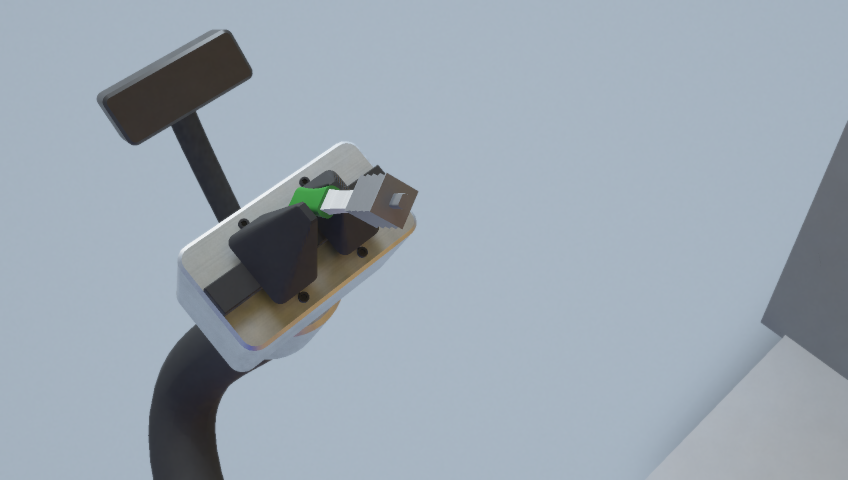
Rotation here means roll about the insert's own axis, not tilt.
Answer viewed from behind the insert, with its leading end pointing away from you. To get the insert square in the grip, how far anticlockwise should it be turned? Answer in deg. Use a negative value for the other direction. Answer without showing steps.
30.6
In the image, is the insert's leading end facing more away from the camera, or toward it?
toward
